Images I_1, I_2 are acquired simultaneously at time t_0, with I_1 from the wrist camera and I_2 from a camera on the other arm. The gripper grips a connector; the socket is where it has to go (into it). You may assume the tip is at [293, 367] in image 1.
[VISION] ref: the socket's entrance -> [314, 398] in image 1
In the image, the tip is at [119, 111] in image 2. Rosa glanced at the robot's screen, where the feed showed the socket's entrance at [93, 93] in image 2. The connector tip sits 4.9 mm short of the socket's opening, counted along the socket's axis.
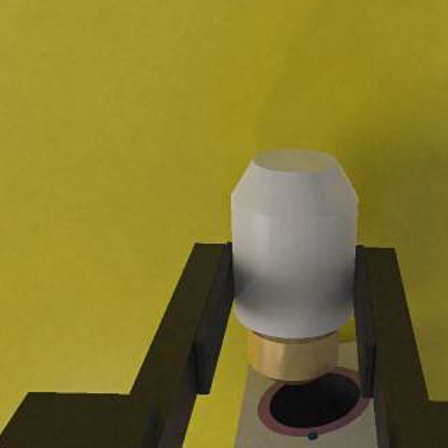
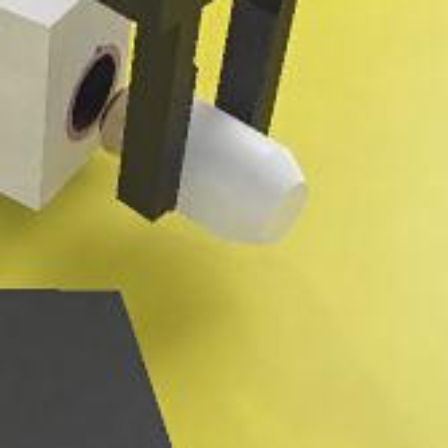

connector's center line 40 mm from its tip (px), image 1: [294, 185]
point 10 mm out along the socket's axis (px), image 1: [305, 358]
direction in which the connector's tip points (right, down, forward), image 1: [-0.02, 0.90, 0.43]
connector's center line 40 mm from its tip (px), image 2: [265, 202]
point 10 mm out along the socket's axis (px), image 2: [132, 109]
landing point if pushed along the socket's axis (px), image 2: [100, 103]
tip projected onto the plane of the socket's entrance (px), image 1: [298, 386]
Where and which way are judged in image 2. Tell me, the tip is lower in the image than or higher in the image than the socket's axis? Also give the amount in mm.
lower, 1.6 mm
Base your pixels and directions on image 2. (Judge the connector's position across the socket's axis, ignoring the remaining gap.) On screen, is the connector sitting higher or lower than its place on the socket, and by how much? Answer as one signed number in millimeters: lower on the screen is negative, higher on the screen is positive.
-1.6 mm
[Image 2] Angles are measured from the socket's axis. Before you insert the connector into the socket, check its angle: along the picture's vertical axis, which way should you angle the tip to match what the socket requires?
Down
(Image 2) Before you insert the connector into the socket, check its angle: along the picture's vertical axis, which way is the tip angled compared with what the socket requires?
Up
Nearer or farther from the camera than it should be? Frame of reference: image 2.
farther
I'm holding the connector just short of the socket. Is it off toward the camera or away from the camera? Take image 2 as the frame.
It's off away from the camera.
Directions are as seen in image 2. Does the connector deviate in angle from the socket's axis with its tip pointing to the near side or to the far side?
far side
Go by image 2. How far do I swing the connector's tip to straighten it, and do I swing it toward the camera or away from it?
8°, toward the camera
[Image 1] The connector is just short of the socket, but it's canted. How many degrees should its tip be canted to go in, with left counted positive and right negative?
-12°
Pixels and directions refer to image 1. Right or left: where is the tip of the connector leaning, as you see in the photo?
left
